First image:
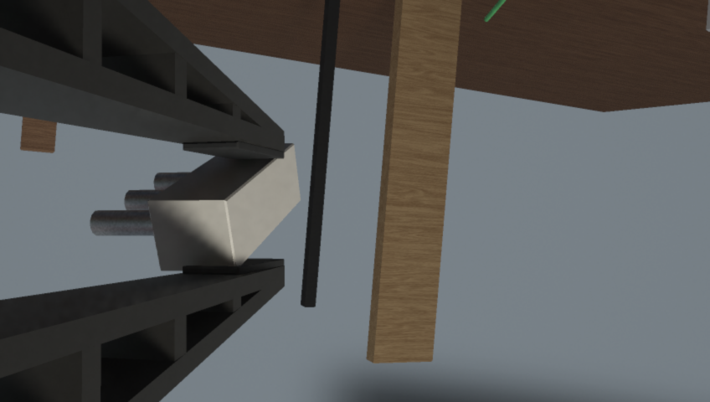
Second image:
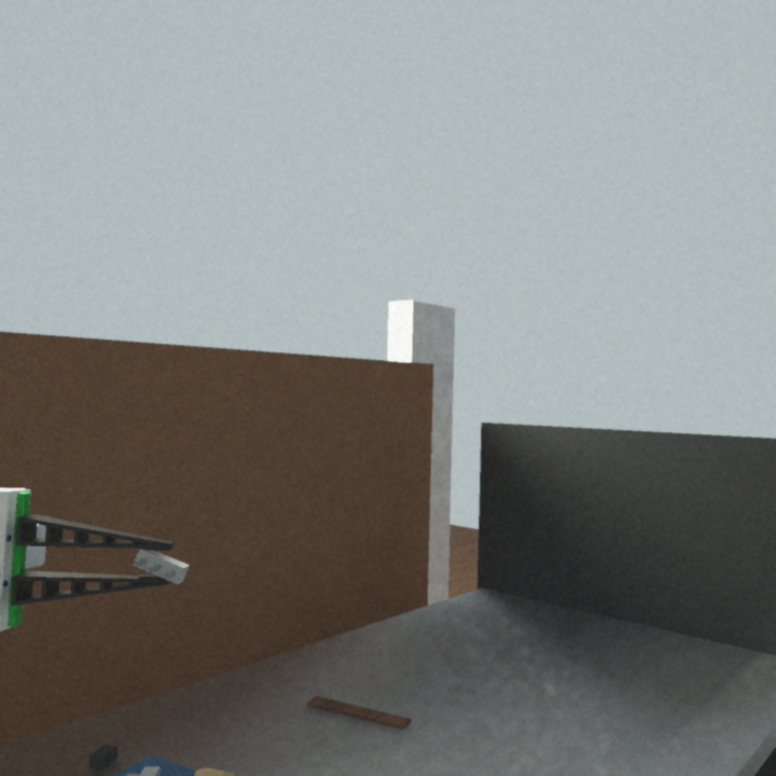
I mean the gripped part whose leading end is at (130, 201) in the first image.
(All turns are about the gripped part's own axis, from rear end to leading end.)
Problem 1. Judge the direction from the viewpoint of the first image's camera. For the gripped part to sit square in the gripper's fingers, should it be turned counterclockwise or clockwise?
clockwise
